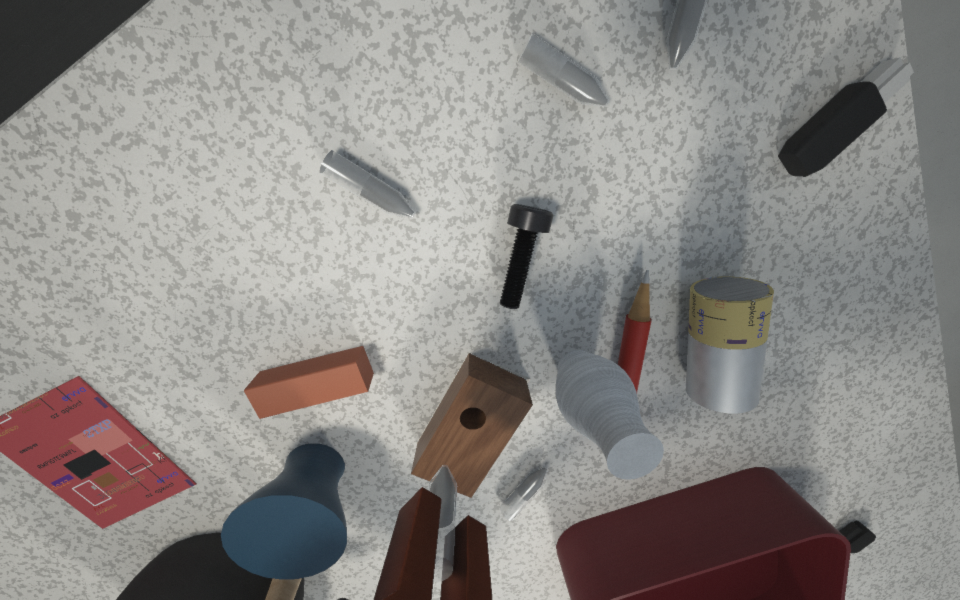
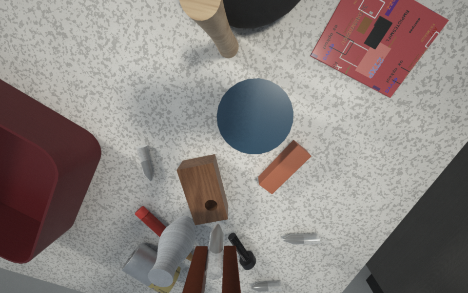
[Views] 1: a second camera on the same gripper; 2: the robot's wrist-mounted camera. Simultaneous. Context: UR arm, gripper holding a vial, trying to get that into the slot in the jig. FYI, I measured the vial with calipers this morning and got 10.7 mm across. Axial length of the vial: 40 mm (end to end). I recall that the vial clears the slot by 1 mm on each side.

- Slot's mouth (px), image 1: (472, 418)
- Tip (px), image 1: (444, 467)
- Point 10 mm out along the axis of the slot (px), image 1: (472, 432)
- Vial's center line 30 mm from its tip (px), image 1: (437, 537)
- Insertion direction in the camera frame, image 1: [-0.02, -0.31, 0.95]
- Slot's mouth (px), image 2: (211, 205)
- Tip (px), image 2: (218, 224)
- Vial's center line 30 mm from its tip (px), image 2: (215, 258)
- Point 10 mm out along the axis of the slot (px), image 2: (210, 212)
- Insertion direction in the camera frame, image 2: [-0.02, -0.31, 0.95]
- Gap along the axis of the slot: 32.8 mm
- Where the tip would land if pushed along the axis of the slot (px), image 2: (220, 200)
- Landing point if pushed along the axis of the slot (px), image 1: (449, 416)
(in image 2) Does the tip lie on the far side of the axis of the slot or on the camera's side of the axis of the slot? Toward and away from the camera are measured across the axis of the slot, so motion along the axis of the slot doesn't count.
Camera's side
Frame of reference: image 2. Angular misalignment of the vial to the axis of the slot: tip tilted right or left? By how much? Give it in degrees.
0°
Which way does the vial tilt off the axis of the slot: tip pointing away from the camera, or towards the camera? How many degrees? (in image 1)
0°
